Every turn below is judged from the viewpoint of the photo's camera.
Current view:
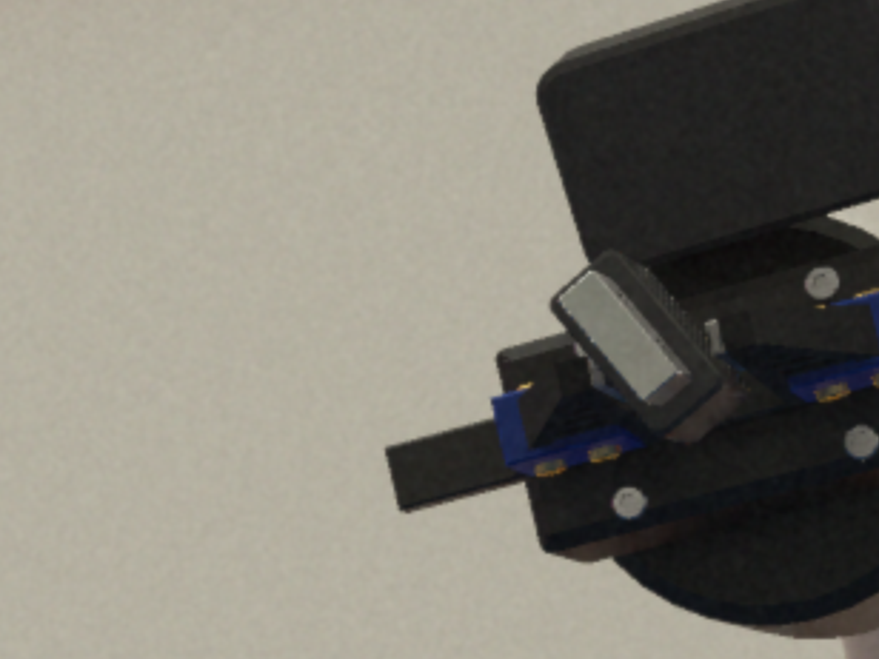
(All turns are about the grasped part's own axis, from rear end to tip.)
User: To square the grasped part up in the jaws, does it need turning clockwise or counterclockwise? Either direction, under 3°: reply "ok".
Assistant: clockwise

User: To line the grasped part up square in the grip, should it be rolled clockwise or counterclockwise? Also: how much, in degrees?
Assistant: 25.6° clockwise
